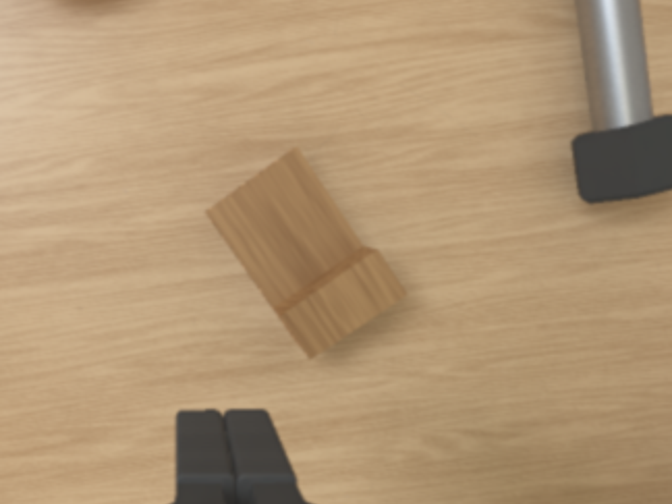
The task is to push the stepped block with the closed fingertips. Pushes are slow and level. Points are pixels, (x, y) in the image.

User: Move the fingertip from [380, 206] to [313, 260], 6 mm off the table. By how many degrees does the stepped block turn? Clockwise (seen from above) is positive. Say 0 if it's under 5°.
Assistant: 0
